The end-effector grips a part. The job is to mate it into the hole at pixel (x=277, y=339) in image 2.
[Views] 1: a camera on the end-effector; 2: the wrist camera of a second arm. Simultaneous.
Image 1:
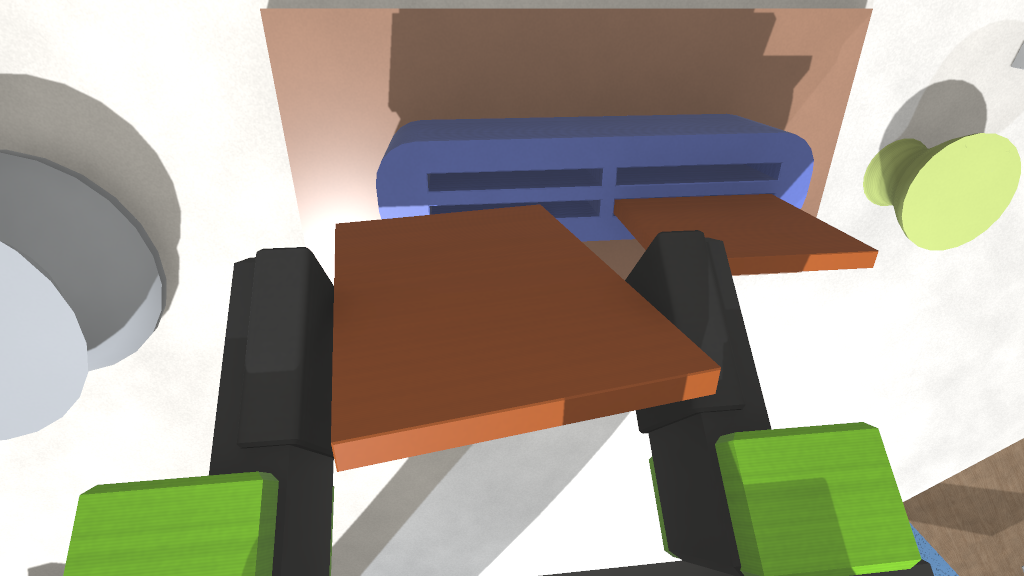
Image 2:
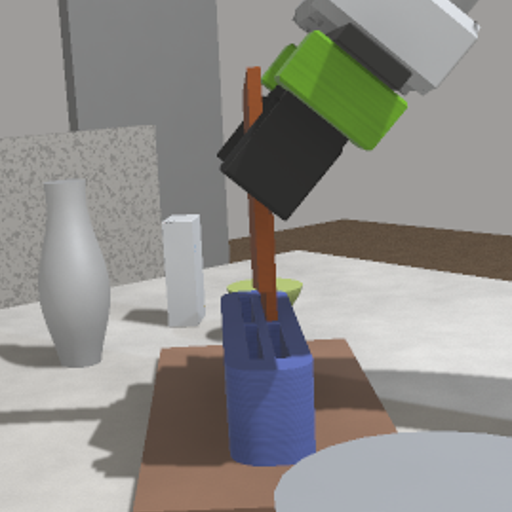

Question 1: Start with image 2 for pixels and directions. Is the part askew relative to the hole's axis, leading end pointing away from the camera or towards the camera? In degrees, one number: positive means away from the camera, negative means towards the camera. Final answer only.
-10
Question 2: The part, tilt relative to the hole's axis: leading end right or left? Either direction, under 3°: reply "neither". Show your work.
Leading end at x=261, y=289
50 mm back along its center line: x=253, y=140
If it were straight, that would be at x=255, y=139
The difference has a component of 1.8 px left
At about 3.07 px/mm, that's 1.8 / 3.07 = 0.6 mm
Its rear end leans asin(0.6 / 50) = 1° that way, so its leading end points right
So: neither
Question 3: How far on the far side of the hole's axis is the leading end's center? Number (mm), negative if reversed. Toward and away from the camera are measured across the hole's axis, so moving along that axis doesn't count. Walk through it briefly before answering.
Image 2: leading end at x=261, y=289, hole at x=277, y=339
Image 1: leading end at x=443, y=221, hole at x=516, y=211
Let g be the gap along the axis, d the offset away from image 2's camera, and s the offset to the right in image 2
s ≈ -4.9 mm
In image 2 it looks 16.9 mm out along the axis: 0.96 g + 0.27 d = 16.9
In image 1 it looks -16.5 mm across the axis (right is positive): 0.92 d - 0.39 s = -16.5
Solving: g = 23.2 mm, d = -20.0 mm
So: -20.0
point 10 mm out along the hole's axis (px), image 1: x=521, y=224
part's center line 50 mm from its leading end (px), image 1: x=500, y=331
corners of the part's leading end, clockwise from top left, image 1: x=335, y=223, x=539, y=204, x=539, y=220, x=338, y=241
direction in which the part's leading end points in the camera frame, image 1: [-0.28, -0.43, 0.86]
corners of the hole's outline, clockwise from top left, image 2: x=267, y=323, x=279, y=322, x=290, y=357, x=276, y=358
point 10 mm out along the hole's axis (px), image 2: x=276, y=312
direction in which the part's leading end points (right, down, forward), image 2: [0.06, 1.00, 0.06]
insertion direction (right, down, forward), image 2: [0.07, 0.97, 0.24]
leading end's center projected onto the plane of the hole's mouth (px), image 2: x=264, y=355
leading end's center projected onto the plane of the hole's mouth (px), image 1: x=443, y=192
